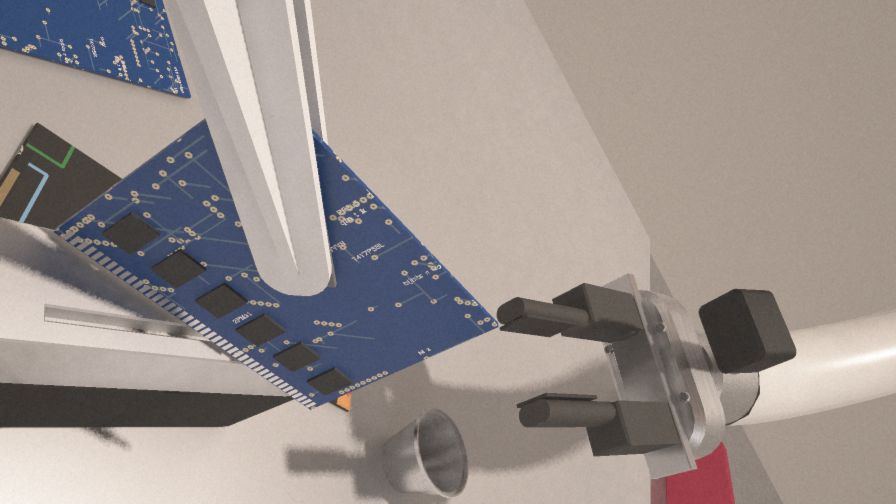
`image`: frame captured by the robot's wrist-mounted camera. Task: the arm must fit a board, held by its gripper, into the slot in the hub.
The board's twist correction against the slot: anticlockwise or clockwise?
The twist correction is anticlockwise.
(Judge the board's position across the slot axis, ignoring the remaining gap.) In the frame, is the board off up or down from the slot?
up
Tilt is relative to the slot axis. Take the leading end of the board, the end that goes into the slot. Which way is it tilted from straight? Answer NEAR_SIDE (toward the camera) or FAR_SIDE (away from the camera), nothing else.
NEAR_SIDE
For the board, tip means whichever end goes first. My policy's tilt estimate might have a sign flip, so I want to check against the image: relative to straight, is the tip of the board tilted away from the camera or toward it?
The tip is tilted toward the camera.
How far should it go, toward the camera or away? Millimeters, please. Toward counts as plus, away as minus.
-4.4 mm
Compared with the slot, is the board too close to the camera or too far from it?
Too close
